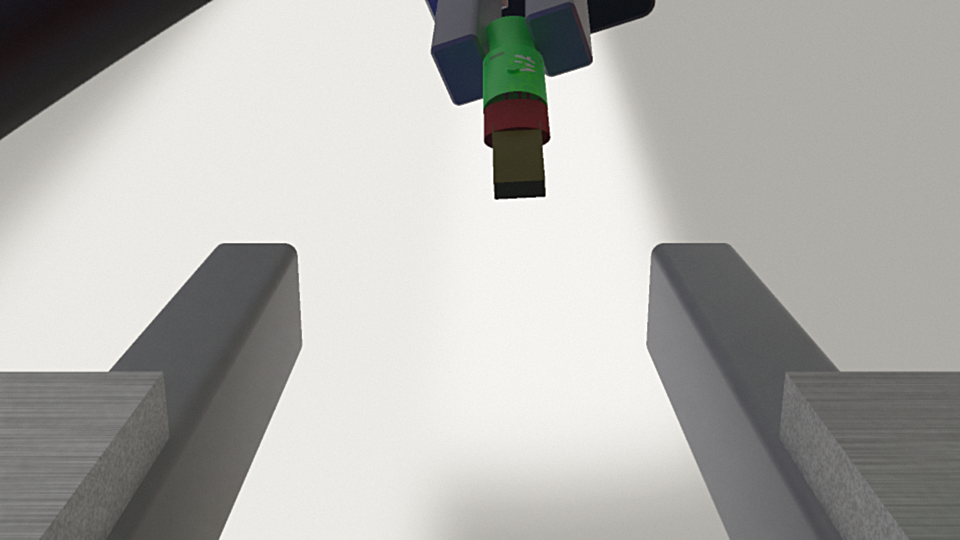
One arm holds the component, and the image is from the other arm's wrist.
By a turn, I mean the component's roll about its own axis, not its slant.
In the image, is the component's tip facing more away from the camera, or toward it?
toward
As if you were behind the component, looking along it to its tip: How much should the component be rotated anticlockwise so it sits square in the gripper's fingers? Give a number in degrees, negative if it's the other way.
-17
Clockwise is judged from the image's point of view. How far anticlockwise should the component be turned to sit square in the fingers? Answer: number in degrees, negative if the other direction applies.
+17
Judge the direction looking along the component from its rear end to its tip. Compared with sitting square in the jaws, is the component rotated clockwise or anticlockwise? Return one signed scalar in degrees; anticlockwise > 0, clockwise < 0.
+17
